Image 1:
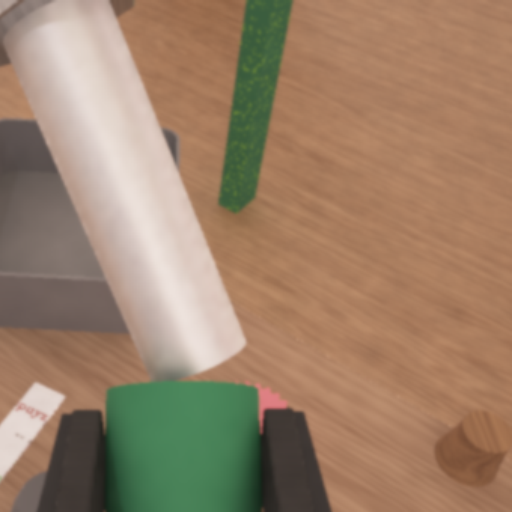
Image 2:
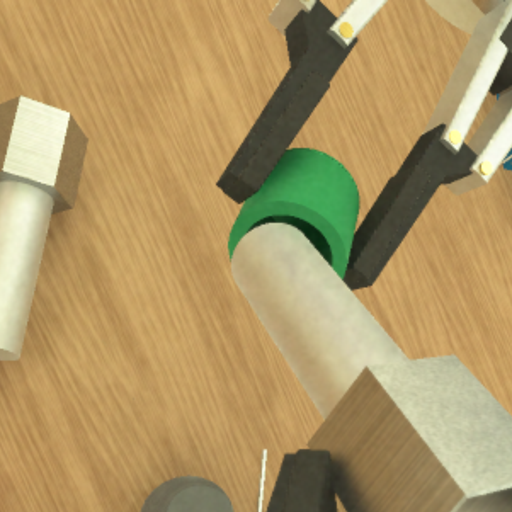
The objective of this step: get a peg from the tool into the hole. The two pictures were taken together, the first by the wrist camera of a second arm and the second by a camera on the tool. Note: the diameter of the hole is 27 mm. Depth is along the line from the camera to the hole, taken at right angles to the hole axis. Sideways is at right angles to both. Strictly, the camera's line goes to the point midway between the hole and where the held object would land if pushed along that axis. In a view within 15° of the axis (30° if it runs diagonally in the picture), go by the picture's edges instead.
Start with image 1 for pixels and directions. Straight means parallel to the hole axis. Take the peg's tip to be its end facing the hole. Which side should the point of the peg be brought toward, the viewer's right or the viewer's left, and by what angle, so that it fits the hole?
The viewer's left, 22°

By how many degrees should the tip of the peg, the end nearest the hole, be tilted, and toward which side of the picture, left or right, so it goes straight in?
22° to the left

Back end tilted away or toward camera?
toward

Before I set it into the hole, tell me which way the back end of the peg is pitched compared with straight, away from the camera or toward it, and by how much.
Toward the camera by 22°

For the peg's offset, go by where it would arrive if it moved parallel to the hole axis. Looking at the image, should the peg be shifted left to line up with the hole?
Yes

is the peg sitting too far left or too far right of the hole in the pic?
too far right

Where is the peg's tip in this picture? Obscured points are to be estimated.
[198, 360]

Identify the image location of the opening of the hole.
[182, 391]

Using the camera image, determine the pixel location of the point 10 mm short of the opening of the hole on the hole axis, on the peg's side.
[182, 348]

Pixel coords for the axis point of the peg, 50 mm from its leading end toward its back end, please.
[112, 155]

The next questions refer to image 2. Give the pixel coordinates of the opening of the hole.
[287, 256]

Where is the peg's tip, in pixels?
[272, 261]

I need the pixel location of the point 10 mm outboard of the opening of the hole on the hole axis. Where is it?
[281, 273]

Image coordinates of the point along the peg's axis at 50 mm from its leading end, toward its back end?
[341, 355]

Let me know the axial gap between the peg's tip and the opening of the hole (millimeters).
7.3 mm

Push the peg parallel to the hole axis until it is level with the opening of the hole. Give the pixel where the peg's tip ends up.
[276, 248]

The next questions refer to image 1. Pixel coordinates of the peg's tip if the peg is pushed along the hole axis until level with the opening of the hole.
[198, 391]

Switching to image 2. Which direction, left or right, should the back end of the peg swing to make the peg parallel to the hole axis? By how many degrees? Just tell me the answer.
left, 28 degrees

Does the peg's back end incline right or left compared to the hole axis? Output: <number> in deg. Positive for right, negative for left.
28
